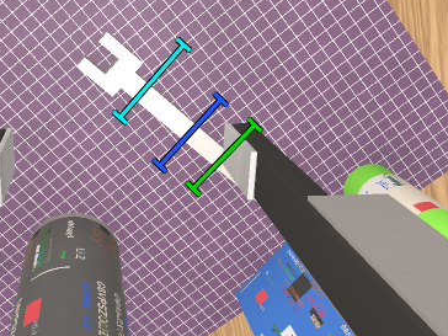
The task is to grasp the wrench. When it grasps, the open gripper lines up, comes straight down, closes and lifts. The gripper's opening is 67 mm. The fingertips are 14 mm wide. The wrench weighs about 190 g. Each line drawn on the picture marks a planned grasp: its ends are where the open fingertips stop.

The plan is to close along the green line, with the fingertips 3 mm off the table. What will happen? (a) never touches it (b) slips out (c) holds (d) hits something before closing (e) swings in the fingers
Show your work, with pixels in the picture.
Open fingertips: (193, 188) and (254, 125)
Way in: clear.
The fingers overlap it by 5 mm from their tips.
Width at the pads: 13 mm
Once gripped, the pads press on it head-on.
Weight: about 190 g
Center of mass: (173, 117), 51 mm horizontally from the middle of where it's gripped
The pads can hold that.
Answer: c
